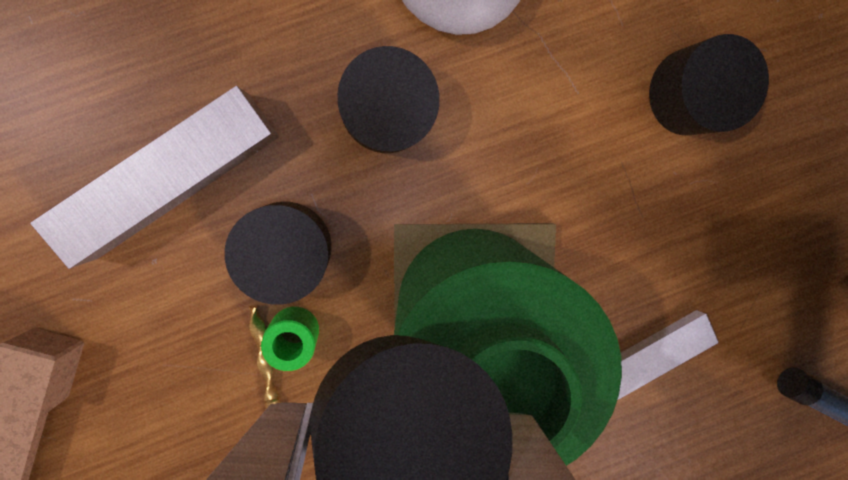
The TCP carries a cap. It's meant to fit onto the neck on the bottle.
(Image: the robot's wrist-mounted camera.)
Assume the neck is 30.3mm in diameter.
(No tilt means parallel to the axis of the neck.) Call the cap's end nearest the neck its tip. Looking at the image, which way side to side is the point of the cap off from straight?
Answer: Left
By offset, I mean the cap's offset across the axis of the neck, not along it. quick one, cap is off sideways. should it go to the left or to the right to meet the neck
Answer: to the right
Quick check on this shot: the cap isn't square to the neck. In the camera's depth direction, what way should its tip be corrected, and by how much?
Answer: Toward the camera, 12°
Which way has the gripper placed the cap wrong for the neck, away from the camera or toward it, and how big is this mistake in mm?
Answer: Toward the camera, 6.2 mm.
